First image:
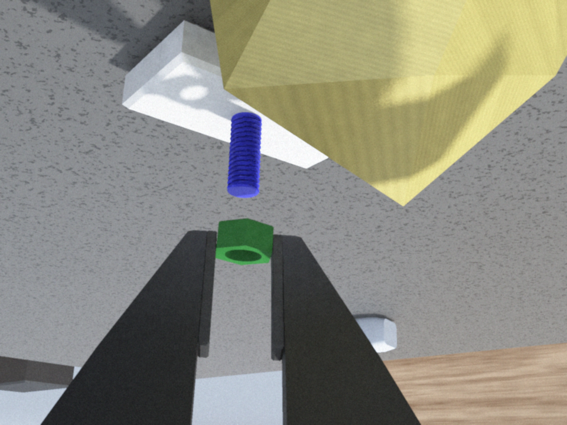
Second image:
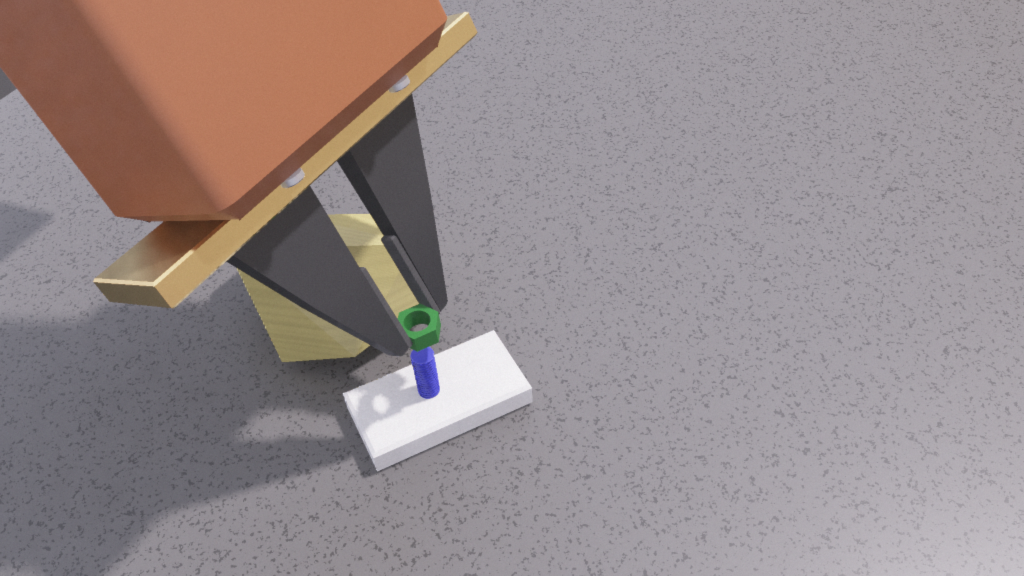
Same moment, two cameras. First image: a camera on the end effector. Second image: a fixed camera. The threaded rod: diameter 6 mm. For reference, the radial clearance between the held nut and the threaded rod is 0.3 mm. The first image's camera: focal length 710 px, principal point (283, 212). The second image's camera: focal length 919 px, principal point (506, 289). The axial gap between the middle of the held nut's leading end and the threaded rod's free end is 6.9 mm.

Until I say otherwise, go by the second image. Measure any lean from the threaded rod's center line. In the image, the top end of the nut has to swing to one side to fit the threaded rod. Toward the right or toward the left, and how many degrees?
Toward the right, 2°
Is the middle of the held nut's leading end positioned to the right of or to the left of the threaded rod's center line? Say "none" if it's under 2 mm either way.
none
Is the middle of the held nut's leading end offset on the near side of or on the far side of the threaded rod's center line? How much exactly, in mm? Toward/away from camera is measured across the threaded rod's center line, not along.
0 mm
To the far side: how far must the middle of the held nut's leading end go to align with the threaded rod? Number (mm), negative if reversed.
0
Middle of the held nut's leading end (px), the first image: (245, 228)
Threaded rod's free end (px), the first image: (243, 192)
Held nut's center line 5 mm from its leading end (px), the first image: (243, 255)
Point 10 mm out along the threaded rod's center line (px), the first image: (240, 244)
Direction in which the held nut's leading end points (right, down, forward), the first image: [0.06, -0.93, 0.37]
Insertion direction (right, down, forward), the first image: [0.03, -0.94, 0.35]
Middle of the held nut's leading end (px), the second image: (420, 334)
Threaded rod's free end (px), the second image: (422, 354)
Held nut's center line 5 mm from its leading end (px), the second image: (417, 321)
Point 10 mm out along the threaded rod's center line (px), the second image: (416, 328)
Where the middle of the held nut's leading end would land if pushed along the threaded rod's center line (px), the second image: (424, 352)
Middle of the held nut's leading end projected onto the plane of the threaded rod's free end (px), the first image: (247, 192)
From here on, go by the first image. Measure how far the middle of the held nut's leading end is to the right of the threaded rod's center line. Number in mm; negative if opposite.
1
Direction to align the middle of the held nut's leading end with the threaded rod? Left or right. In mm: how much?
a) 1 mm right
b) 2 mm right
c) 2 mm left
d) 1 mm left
d
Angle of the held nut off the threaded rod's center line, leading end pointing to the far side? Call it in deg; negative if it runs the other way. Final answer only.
2
